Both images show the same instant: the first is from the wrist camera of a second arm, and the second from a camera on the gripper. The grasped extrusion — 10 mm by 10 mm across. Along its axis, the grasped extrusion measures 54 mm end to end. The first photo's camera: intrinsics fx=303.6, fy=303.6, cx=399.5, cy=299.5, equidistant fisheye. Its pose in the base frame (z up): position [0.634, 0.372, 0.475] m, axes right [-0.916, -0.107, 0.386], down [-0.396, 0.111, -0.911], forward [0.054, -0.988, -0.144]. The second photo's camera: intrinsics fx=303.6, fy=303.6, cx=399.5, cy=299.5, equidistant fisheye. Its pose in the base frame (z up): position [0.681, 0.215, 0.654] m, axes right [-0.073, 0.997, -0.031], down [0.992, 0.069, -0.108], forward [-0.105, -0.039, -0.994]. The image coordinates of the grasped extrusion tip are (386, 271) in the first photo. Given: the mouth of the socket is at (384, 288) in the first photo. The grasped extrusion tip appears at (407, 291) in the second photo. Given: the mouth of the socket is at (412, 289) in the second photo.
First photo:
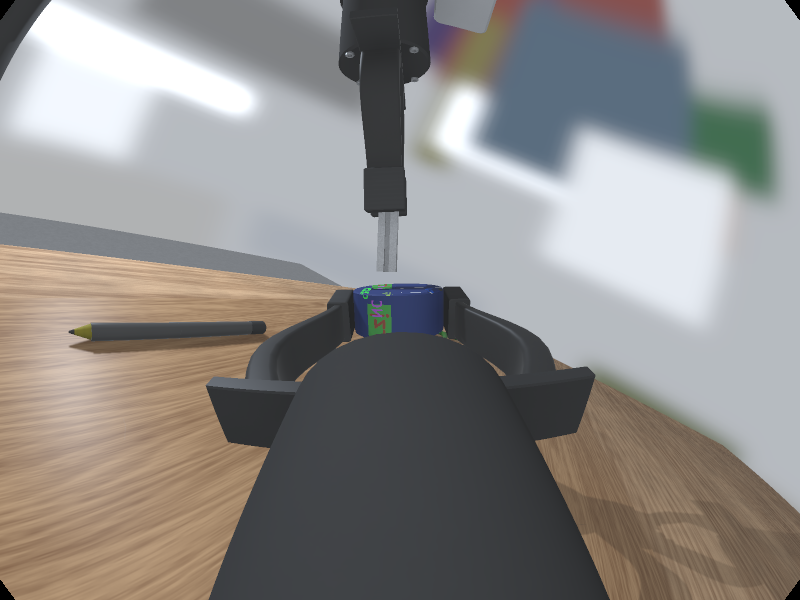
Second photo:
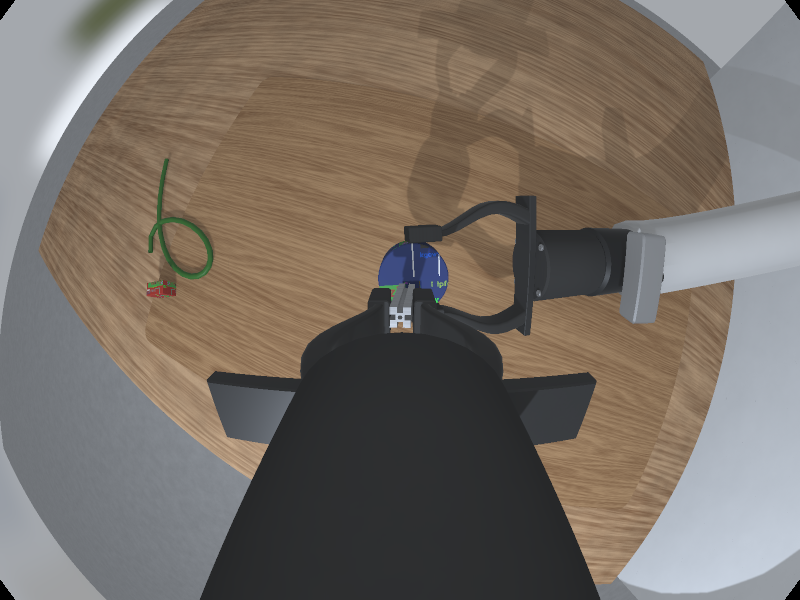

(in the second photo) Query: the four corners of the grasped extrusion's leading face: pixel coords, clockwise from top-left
(399, 283), (415, 283), (414, 299), (399, 298)
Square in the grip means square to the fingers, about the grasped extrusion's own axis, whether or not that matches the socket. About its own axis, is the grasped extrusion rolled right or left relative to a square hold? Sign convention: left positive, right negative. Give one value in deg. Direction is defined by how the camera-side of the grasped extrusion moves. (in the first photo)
0
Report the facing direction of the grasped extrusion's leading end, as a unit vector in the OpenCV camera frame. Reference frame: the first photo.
[-0.03, 1.00, 0.09]
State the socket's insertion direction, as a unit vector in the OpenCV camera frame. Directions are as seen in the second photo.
[0.01, -0.31, 0.95]
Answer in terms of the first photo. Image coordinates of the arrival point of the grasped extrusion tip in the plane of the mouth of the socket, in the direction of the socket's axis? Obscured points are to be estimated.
(387, 287)
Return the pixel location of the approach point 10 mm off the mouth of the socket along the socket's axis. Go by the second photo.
(412, 294)
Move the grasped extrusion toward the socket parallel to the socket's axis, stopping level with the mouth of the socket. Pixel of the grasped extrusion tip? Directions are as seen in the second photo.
(406, 287)
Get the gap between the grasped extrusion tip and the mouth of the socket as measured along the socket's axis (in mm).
8.4 mm
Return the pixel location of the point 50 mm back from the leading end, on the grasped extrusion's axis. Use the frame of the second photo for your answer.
(400, 315)
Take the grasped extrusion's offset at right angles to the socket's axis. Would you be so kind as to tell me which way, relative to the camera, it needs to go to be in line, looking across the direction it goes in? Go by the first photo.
Toward the camera
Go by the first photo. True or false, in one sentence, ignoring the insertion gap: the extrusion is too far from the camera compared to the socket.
True, it is too far from the camera.
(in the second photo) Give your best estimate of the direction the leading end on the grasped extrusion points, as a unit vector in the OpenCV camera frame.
[0.08, -0.25, 0.96]
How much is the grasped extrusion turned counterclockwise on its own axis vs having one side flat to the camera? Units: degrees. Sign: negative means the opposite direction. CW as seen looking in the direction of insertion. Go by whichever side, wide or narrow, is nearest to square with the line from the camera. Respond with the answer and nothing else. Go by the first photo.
-5
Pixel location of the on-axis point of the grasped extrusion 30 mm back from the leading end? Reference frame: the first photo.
(388, 216)
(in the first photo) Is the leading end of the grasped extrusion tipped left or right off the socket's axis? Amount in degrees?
left, 4°
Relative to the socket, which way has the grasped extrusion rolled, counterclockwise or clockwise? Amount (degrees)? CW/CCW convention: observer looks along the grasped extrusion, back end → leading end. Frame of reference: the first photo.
clockwise, 3°
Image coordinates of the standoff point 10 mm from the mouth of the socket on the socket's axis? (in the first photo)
(383, 269)
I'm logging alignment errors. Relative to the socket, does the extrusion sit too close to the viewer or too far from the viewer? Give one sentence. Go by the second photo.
It sits too close to the viewer.
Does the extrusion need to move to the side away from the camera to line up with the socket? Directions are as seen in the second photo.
Yes
